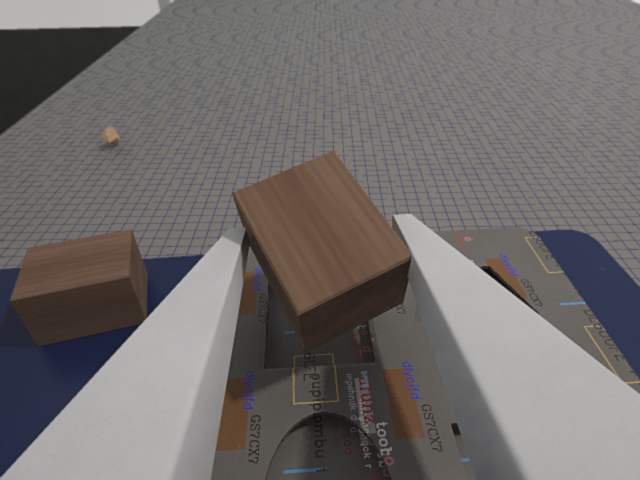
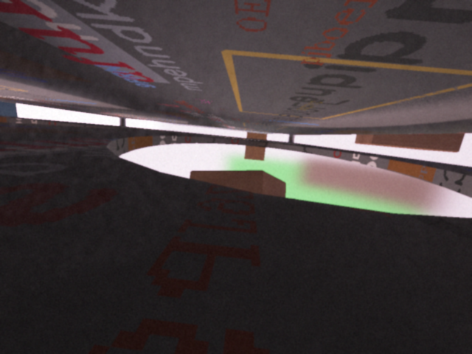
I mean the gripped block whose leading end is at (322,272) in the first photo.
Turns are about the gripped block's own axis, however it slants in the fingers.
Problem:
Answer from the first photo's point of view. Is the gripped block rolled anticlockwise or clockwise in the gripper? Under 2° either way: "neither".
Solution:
anticlockwise
